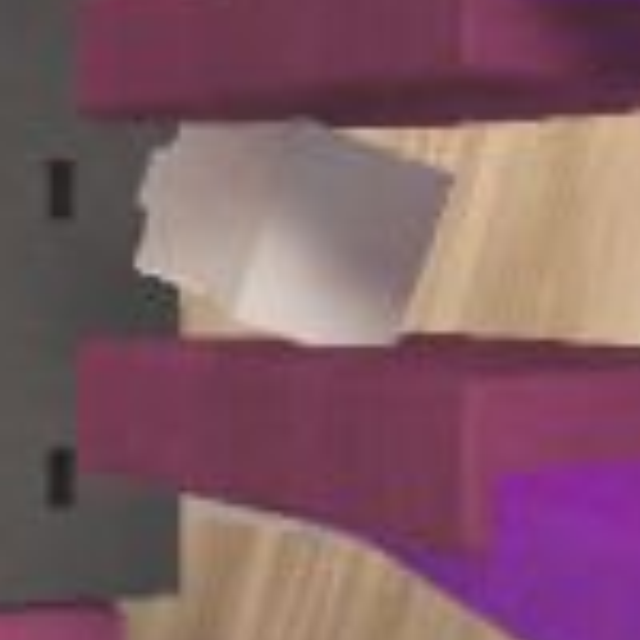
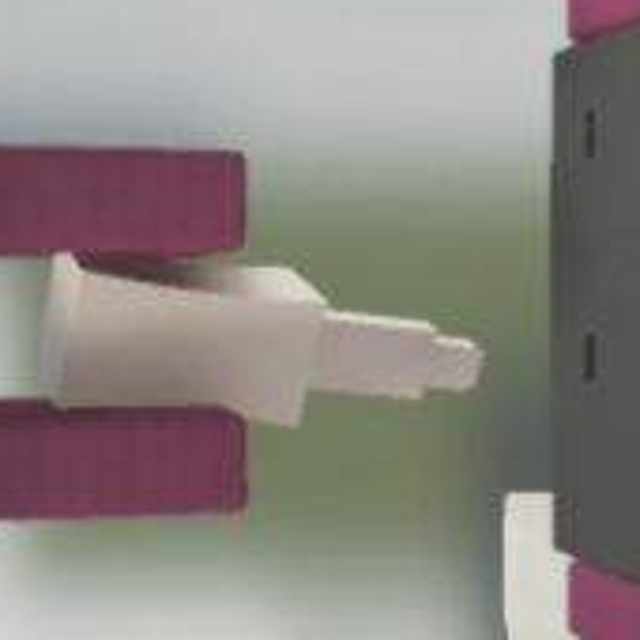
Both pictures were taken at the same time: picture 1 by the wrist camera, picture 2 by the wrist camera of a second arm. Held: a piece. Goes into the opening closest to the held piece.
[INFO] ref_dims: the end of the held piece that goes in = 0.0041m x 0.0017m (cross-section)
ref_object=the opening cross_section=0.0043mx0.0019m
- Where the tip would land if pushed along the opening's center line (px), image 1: (94, 181)
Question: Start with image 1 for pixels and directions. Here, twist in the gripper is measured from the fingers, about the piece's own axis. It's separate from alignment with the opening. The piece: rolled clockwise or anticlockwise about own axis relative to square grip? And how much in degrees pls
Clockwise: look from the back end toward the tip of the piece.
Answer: Can't tell exactly from this view: probably between 43 degrees clockwise and 15 degrees clockwise. I'd look again from closer, or from another side.
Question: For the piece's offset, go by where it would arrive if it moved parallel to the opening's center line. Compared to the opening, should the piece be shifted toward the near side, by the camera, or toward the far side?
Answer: Toward the near side, 2.6 mm.
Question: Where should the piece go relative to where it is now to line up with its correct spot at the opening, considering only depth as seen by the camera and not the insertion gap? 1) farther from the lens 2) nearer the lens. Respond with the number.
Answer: 2
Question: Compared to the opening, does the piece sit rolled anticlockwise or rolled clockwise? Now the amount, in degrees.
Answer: Hard to tell from this view: probably between 27 degrees clockwise and 2 degrees anticlockwise. I'd look again from closer, or from another side.
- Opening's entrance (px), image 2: (590, 358)
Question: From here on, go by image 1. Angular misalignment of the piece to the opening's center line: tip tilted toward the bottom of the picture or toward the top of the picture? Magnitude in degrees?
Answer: Up, 6 degrees
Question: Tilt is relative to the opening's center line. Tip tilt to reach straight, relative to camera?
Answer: 10° toward the camera.
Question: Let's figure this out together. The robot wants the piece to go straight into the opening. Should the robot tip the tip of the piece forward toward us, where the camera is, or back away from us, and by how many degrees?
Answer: Forward toward us, 10 degrees.
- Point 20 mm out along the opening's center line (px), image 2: (376, 362)
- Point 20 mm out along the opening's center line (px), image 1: (184, 184)
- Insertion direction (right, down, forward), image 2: [0.89, 0.00, 0.46]
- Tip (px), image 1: (154, 178)
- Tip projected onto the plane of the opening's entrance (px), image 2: (578, 364)
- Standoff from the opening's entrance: 10.0 mm
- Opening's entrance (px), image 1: (60, 189)
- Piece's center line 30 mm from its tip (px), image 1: (297, 228)
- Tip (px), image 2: (475, 366)
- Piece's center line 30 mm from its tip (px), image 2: (152, 331)
